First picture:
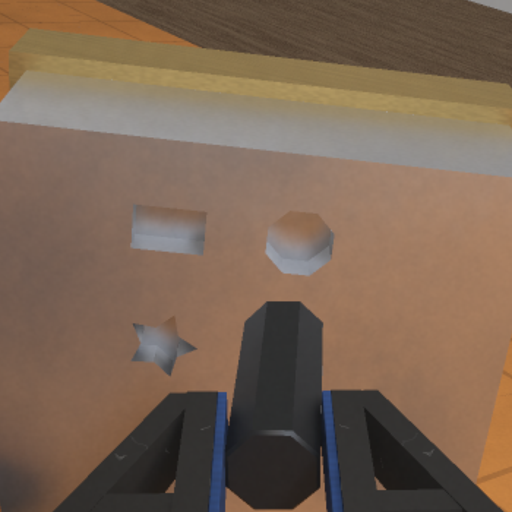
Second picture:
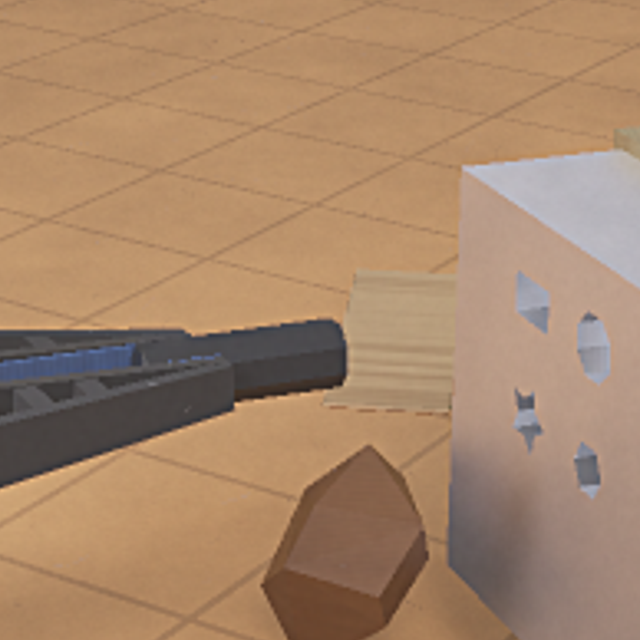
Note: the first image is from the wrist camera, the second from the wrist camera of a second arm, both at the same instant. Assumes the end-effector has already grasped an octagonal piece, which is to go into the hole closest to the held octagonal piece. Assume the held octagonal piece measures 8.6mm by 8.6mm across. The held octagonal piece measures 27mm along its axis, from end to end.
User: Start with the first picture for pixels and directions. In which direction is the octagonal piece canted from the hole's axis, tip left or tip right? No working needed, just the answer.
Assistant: Right

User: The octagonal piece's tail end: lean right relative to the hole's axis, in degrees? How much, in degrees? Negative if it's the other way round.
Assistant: -3

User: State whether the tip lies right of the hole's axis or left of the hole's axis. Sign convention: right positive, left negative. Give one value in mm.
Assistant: -2.6

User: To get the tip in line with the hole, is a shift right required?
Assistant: Yes

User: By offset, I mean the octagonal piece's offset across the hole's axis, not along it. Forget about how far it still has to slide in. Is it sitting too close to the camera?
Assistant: Yes

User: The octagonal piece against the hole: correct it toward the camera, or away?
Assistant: away

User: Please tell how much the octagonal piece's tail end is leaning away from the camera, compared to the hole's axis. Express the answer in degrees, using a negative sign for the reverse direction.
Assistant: 1
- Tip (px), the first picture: x=284, y=335
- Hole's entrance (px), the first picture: x=299, y=243
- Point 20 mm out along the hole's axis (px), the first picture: x=304, y=302
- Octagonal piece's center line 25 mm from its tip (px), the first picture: x=273, y=458
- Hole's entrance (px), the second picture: x=593, y=348
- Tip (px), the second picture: x=338, y=351
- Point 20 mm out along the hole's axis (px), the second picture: x=463, y=367
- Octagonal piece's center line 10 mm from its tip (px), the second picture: x=266, y=361
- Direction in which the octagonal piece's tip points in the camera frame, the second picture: [0.93, -0.06, 0.36]
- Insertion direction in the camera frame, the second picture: [0.91, -0.05, 0.41]
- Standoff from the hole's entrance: 37.1 mm
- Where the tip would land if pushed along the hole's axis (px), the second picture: x=583, y=317
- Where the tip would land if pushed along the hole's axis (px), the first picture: x=280, y=218
